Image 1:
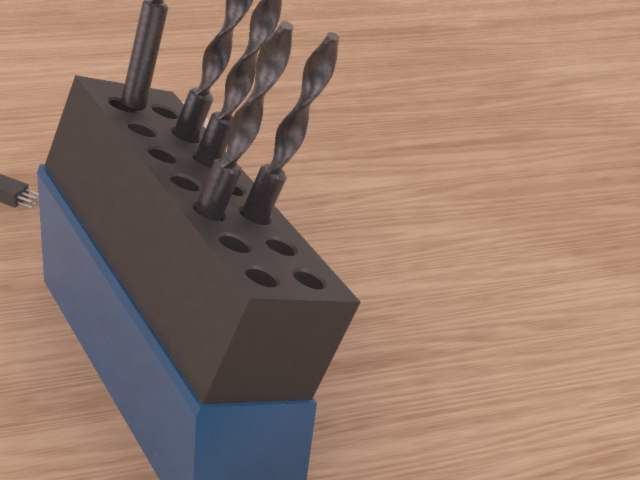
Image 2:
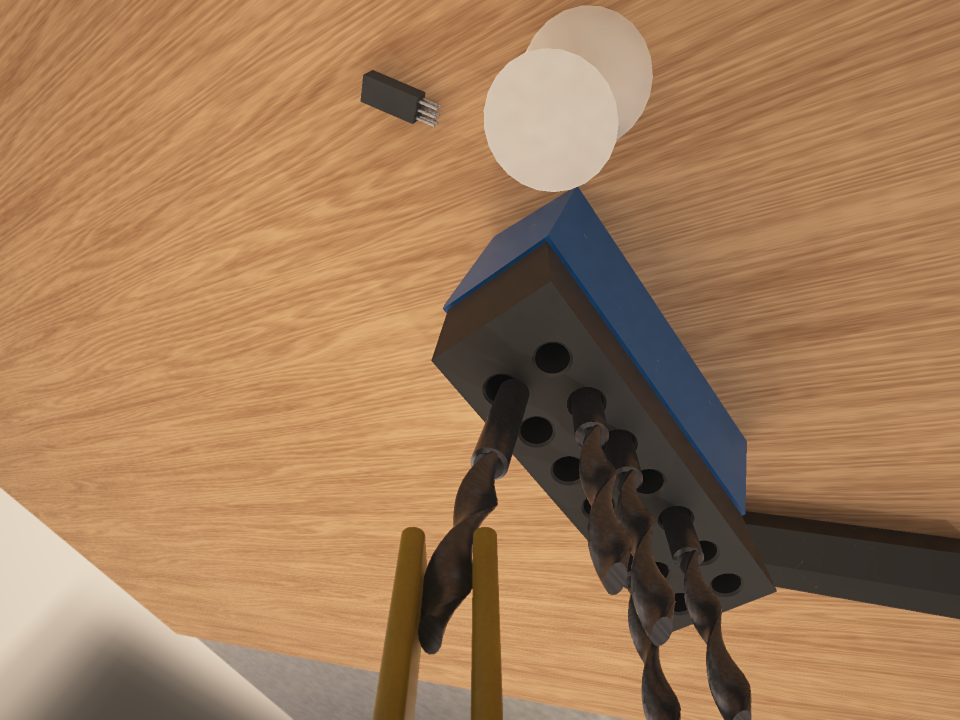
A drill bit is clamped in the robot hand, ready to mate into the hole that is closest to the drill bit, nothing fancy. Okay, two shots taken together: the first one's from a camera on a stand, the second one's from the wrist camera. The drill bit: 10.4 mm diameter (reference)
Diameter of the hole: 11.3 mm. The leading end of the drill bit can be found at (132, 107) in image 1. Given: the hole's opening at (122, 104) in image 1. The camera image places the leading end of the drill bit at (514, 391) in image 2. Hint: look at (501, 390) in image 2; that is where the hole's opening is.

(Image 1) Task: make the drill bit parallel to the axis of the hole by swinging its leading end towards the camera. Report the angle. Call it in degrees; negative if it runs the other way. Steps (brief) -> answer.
Leading end at (132, 107)
30 mm back along its center line: (148, 36)
If it were straight, that would be at (157, 40)
The difference has a component of 1.6 px away from the camera
At about 0.74 px/mm, that's 1.6 / 0.74 = 2.2 mm
Its back end leans asin(2.2 / 30) = 4° that way, so its leading end points towards the camera
Final answer: -4
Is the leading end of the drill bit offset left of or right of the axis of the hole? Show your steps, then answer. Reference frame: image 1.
Leading end at (132, 107), hole at (122, 104)
Gap along the axis ≈ 0.8 mm
Pushed straight in, it lands at (132, 108)
Its miss has a component of 10.5 px right
Scale that way ≈ 2.5 px/mm
Offset = 10.5 / 2.5 = 4.2 mm
Final answer: right
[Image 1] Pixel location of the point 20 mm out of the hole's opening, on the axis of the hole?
(138, 60)
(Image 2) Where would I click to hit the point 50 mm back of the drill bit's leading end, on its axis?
(483, 479)
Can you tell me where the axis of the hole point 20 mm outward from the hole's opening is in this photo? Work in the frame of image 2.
(499, 423)
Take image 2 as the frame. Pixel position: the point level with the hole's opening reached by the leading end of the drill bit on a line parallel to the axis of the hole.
(514, 390)
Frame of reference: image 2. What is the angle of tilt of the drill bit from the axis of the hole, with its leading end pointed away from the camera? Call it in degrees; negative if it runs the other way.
3
